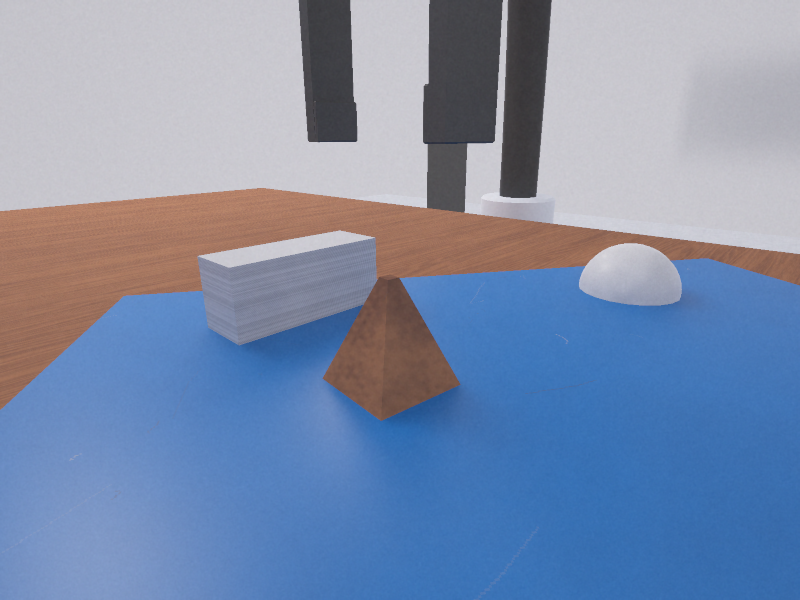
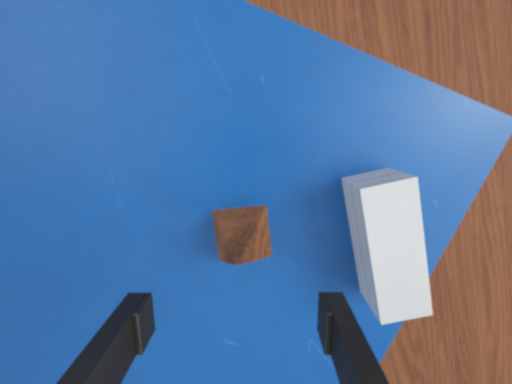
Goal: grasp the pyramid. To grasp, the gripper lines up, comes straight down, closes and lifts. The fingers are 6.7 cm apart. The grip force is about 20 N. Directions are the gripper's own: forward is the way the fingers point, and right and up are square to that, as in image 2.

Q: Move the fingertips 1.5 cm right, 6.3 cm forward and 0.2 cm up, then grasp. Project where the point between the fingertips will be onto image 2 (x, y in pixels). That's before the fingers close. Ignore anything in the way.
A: (267, 245)

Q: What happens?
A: It's held firmly, and lifts cleanly.

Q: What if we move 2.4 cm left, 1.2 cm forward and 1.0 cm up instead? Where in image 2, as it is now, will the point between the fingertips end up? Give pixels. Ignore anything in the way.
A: (182, 272)

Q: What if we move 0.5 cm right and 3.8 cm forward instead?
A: (250, 267)

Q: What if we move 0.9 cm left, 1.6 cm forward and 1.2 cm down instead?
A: (220, 312)

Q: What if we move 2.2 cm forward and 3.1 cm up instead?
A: (237, 220)

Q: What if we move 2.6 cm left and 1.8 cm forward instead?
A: (183, 287)

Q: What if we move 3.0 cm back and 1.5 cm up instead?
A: (226, 329)

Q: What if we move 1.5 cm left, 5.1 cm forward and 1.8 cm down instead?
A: (217, 284)
